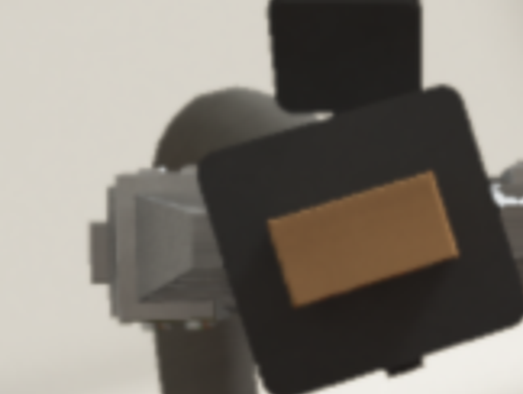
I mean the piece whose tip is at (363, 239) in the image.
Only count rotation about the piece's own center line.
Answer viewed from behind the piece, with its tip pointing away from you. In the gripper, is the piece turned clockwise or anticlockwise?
Clockwise
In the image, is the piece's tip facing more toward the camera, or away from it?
Toward
